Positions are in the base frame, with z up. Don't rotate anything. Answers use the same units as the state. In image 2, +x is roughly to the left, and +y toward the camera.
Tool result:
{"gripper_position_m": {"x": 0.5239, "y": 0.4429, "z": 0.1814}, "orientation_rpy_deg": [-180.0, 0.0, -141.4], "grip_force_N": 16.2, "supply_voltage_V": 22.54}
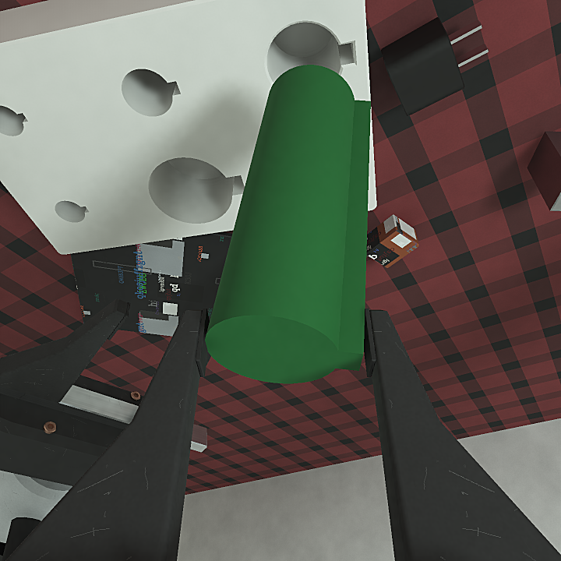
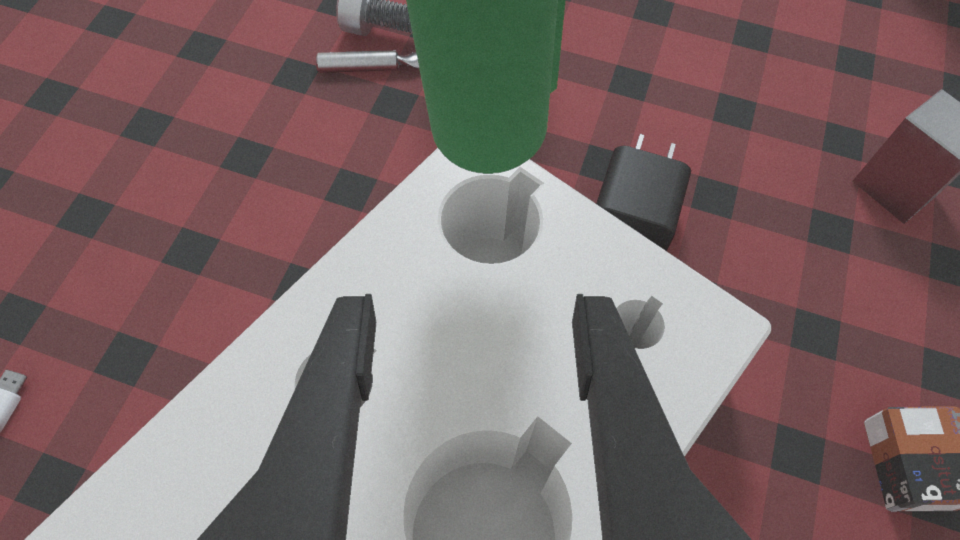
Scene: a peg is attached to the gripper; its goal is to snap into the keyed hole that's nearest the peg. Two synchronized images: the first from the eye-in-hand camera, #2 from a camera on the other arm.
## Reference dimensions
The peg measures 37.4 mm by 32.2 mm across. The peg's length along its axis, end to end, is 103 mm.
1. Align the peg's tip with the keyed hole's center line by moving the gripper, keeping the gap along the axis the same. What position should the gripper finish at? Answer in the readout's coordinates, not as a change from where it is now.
{"x": 0.5221, "y": 0.4472, "z": 0.1814}
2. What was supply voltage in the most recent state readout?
22.54 V
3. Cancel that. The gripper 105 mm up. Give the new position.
{"x": 0.5239, "y": 0.4429, "z": 0.2864}
